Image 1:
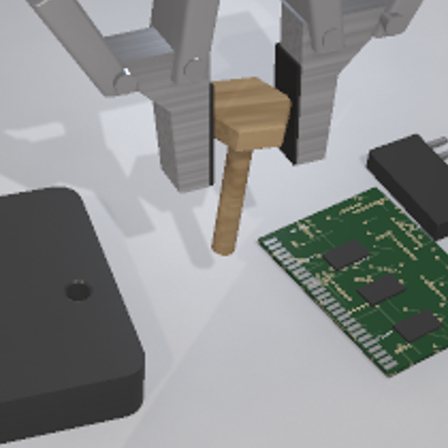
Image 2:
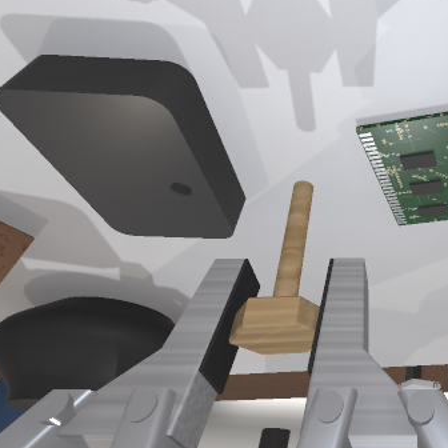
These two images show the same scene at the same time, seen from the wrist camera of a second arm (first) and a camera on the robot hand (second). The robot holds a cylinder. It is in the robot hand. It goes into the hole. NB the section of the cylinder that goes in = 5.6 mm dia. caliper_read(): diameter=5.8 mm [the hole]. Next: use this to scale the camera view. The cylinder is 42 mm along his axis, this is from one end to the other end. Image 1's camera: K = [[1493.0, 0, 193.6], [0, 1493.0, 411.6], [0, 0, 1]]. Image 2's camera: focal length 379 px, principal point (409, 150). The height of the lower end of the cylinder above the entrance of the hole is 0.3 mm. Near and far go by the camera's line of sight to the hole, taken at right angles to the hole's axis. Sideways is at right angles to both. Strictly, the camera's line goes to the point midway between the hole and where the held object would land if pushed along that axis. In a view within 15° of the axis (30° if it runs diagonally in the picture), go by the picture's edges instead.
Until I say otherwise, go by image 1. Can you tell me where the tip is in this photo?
(223, 247)

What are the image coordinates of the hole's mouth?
(78, 290)

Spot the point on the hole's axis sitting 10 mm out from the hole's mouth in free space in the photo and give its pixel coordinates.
(78, 259)

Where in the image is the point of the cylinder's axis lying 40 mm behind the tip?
(246, 110)

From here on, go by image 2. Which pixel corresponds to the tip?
(303, 186)

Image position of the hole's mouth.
(180, 190)

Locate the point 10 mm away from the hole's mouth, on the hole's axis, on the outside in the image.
(165, 218)

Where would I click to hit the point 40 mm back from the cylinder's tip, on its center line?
(279, 330)

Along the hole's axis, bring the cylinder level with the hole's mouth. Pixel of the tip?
(304, 186)

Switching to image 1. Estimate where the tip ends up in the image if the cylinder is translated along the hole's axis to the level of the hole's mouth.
(223, 248)

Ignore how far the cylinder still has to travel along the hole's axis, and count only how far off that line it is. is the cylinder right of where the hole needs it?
yes

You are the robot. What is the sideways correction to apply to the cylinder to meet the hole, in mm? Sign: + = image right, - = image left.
-33.3 mm

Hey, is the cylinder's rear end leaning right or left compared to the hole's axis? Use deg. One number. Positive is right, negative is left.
3

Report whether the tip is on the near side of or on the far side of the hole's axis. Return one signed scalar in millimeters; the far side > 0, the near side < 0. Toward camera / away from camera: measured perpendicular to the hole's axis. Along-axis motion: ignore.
16.2

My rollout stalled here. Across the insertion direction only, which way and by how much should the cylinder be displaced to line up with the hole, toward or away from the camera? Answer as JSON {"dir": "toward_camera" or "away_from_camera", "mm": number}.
{"dir": "toward_camera", "mm": 16.2}

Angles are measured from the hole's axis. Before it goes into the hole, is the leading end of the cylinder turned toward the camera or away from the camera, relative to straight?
toward
